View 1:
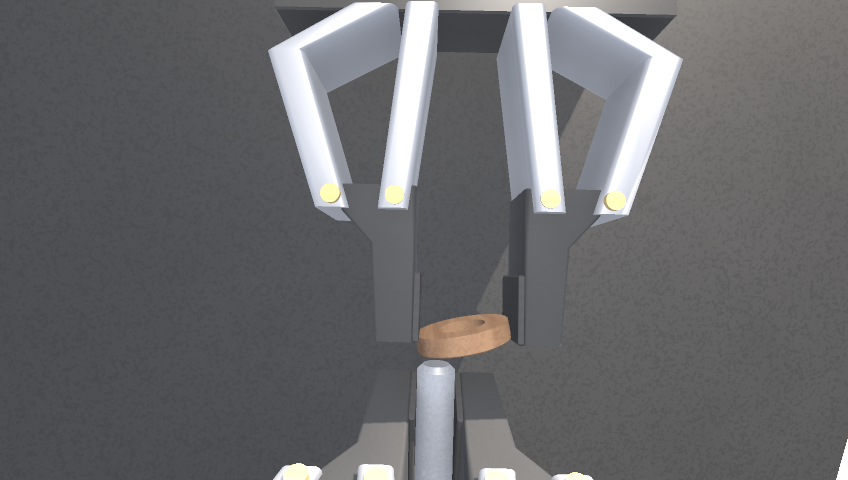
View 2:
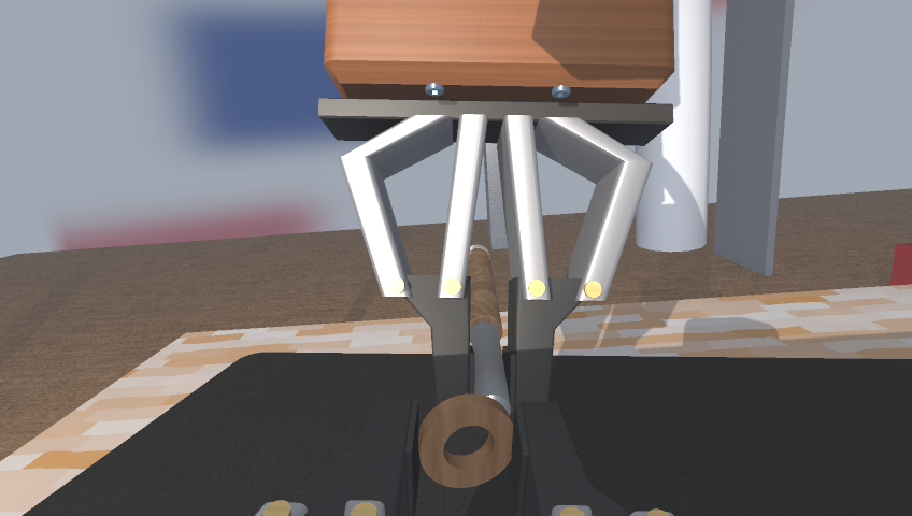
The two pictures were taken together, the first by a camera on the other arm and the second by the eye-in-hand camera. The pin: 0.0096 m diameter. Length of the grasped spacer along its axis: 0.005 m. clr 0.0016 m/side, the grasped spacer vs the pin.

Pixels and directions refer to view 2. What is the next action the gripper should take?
Swing the grasped spacer's rear end 12° left, pivoting on its leading end. Shift the grasped spacer 7.4 mm right and 2.6 mm toward the camera. Then slide it straight on.
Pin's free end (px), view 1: [436, 363]
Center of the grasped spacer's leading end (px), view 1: [464, 344]
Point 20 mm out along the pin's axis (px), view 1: [438, 284]
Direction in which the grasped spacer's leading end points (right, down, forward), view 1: [0.18, 0.98, 0.00]
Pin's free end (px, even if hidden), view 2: [492, 414]
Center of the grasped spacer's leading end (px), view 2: [464, 434]
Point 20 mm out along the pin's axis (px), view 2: [498, 469]
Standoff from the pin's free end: 4.4 mm
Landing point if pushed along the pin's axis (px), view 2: [464, 423]
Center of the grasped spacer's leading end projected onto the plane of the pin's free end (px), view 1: [463, 361]

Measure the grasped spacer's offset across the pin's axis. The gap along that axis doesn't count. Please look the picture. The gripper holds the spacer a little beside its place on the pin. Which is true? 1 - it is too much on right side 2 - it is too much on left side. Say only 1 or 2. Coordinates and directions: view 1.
1

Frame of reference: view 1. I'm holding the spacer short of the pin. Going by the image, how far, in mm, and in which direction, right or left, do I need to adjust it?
7.0 mm, left
